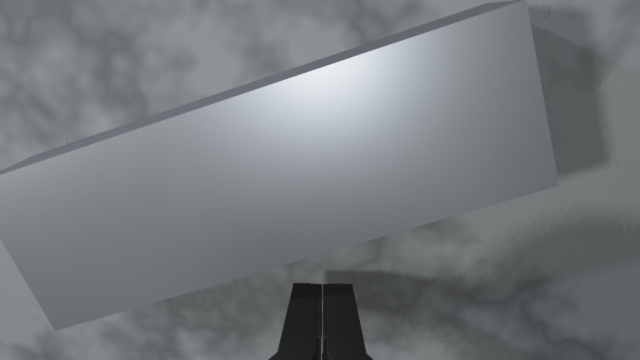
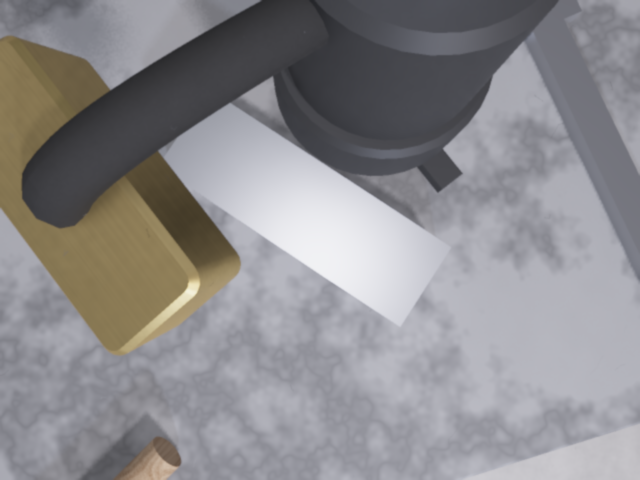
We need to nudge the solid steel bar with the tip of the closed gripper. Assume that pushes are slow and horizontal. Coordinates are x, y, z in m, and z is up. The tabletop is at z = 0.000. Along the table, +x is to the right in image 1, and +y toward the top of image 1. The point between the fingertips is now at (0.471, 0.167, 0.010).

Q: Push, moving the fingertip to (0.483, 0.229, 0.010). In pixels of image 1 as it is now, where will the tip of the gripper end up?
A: (370, 99)

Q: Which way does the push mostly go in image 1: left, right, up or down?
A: up

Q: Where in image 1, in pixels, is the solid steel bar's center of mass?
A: (267, 169)

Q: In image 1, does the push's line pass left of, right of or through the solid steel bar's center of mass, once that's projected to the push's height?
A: Right of it

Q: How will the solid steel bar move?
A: It slides, and turns counterclockwise by about 30° (seen from above).
